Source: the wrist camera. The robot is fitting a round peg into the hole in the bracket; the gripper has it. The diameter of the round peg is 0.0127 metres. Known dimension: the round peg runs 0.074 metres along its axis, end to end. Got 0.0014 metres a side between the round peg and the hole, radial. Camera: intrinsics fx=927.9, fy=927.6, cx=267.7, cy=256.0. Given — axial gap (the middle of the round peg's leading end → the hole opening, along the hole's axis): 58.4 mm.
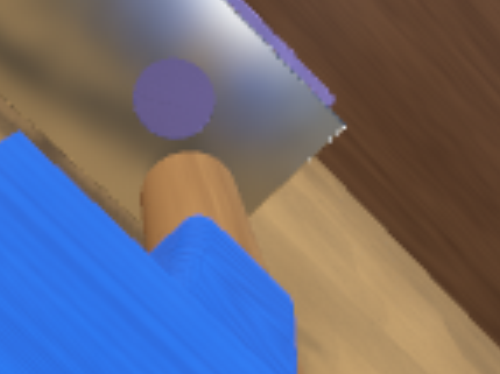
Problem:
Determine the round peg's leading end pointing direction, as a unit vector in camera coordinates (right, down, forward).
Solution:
[-0.17, -0.44, 0.88]

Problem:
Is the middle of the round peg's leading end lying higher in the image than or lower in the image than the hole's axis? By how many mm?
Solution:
lower, 1.5 mm

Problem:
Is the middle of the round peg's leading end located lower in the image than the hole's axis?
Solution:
yes

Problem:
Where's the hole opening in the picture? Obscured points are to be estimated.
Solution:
(174, 99)

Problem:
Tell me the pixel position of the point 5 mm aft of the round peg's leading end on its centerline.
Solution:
(192, 210)

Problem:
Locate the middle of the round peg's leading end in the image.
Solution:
(188, 194)

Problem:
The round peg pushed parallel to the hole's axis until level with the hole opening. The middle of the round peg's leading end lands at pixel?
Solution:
(194, 106)

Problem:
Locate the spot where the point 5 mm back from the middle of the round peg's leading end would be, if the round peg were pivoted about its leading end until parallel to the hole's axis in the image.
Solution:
(187, 206)

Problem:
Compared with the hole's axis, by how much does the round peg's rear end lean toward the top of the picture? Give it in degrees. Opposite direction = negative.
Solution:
-6
